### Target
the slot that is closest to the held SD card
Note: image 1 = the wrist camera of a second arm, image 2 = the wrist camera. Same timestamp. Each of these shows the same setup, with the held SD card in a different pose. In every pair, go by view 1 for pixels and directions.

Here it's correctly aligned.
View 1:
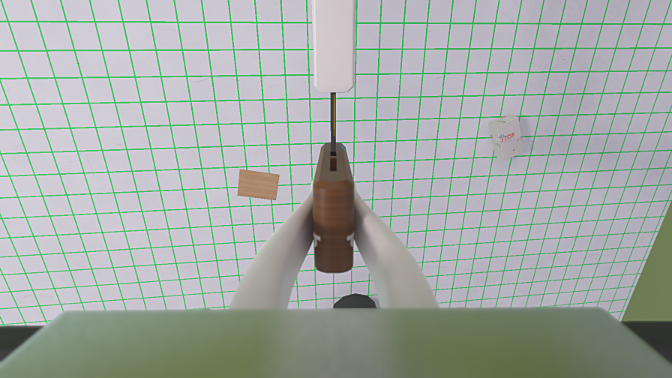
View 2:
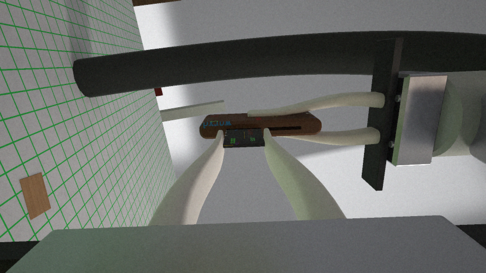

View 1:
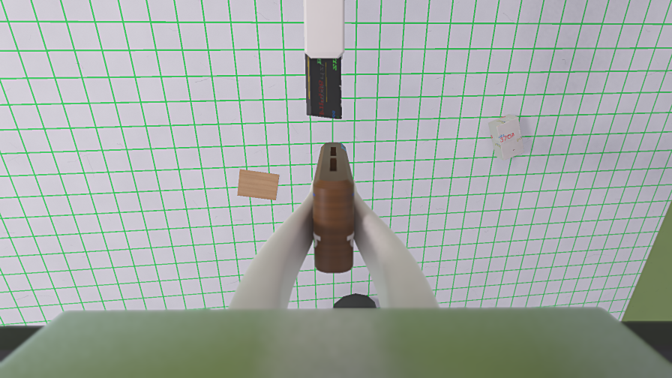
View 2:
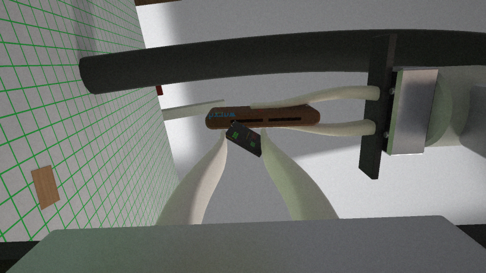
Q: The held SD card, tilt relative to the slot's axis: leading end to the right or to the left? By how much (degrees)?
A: Right, 1°
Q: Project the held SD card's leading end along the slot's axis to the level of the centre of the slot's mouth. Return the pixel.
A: (325, 151)

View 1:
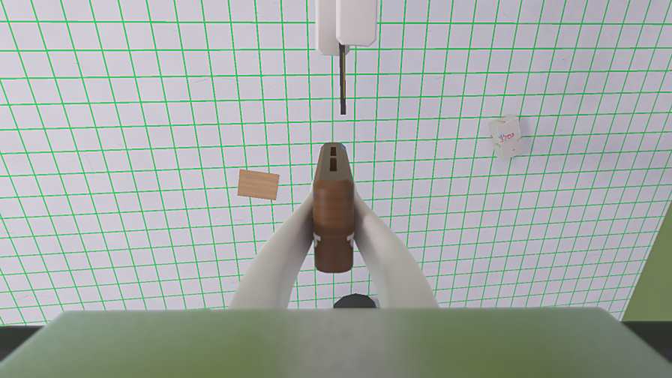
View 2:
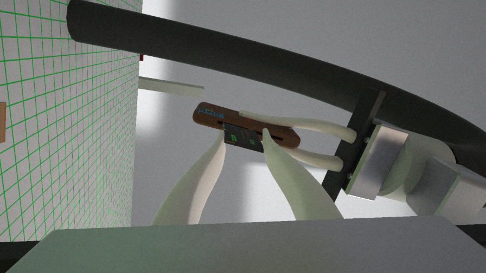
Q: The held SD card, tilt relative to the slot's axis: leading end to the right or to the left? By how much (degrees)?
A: Right, 1°
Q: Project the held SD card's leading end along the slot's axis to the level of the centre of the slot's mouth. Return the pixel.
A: (343, 152)

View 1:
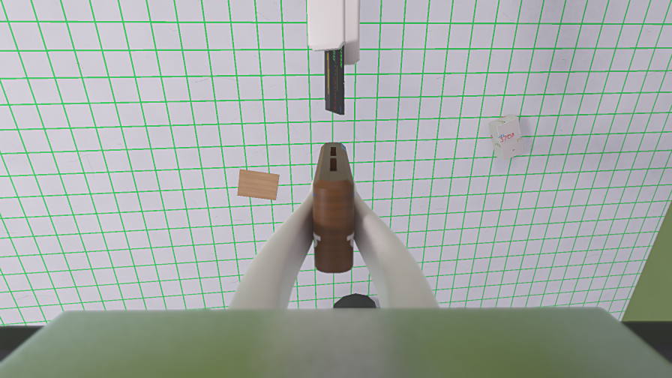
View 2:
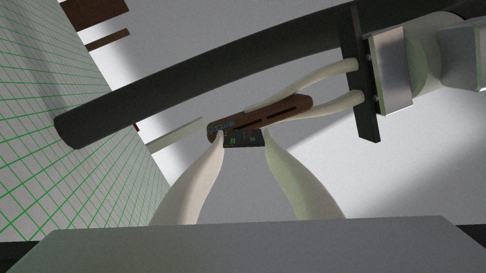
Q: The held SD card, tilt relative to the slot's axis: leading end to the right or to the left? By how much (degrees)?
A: 0°
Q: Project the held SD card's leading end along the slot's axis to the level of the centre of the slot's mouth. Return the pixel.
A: (335, 149)
